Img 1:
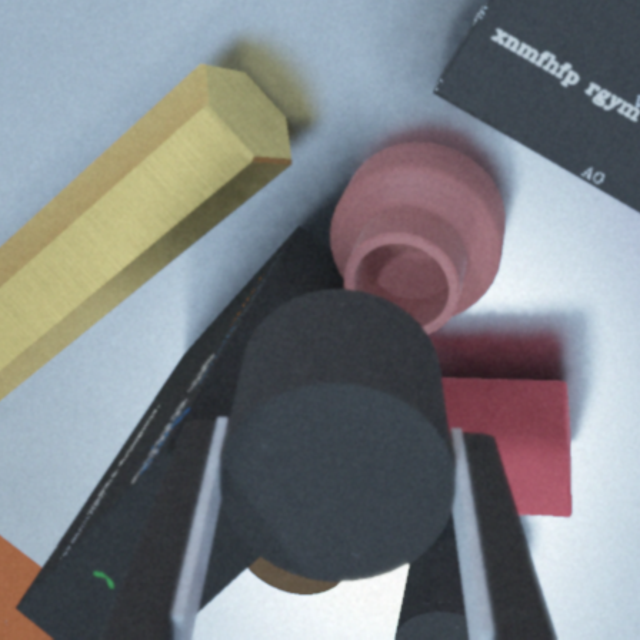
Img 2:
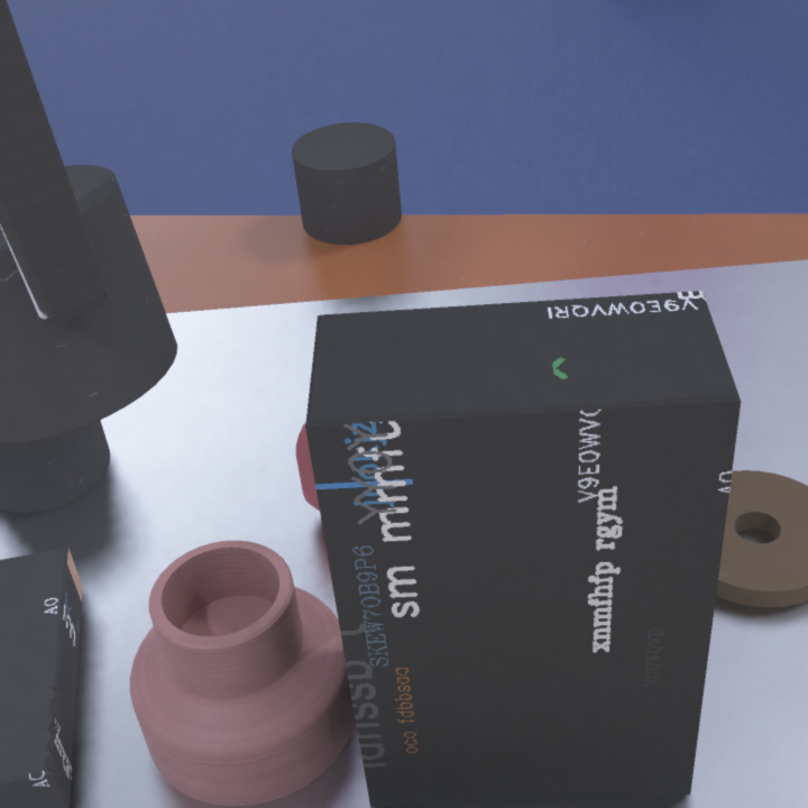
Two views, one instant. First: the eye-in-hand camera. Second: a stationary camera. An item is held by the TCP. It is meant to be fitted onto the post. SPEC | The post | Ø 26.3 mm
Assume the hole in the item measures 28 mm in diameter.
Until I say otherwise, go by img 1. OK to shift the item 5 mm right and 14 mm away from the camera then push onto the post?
Not yet. Tilt the item's rear end 10.5 degrees left and 5.0 degrees away from the camera, pivoting on its leading end. Then make that move, and guide it straight on.
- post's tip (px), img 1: (400, 286)
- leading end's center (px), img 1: (340, 377)
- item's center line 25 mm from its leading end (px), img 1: (337, 479)
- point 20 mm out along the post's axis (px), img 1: (385, 335)
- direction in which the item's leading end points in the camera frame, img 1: [0.04, -0.28, 0.96]
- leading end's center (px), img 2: (69, 380)
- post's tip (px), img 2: (220, 590)
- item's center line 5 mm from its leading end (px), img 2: (57, 351)
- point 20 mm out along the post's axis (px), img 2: (199, 510)
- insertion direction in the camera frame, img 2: [0.08, 0.78, 0.63]
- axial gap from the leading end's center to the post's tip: 56 mm
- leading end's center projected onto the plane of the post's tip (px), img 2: (152, 635)
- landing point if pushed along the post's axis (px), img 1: (397, 227)
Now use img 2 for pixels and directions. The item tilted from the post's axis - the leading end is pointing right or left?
right
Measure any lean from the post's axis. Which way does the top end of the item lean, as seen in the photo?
Left
